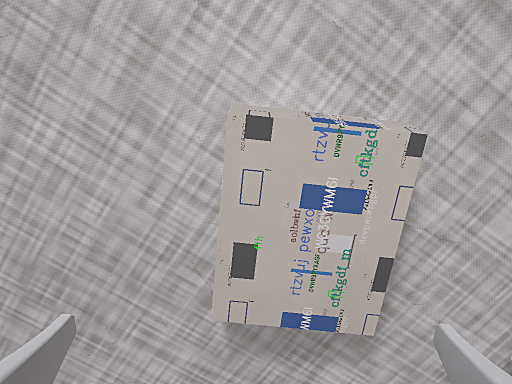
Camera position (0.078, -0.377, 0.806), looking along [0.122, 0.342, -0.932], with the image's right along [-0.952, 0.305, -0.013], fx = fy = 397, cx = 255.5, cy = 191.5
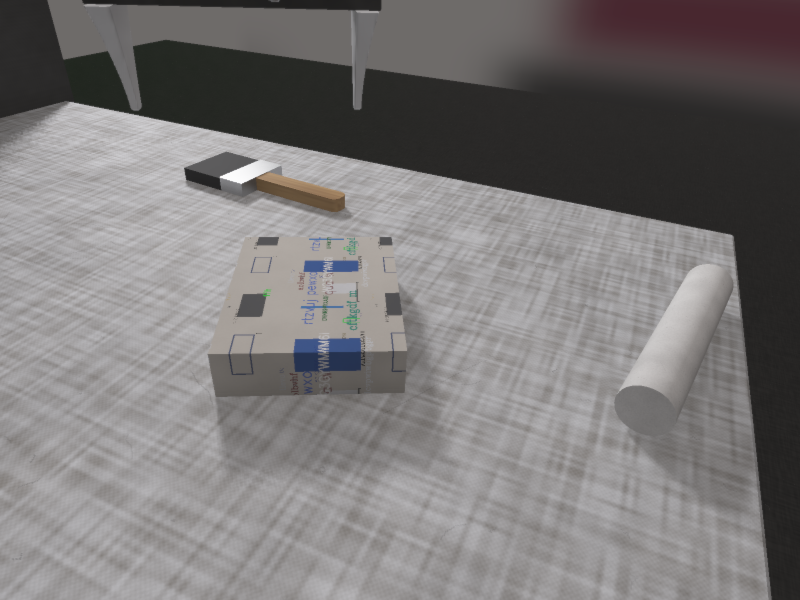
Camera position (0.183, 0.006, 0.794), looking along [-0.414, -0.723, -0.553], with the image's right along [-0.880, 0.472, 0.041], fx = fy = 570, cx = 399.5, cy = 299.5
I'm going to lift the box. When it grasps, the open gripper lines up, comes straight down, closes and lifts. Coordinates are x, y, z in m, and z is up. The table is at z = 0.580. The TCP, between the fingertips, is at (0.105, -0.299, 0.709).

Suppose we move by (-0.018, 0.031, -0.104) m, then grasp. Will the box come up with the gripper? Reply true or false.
true

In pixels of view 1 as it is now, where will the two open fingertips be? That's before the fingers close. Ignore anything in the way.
(209, 236) and (400, 240)

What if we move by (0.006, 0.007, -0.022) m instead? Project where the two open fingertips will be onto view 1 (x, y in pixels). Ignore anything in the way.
(96, 303) and (396, 310)

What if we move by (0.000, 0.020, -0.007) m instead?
(111, 355) and (435, 364)

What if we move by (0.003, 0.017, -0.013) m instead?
(105, 339) and (417, 347)

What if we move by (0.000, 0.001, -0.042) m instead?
(121, 255) and (392, 262)
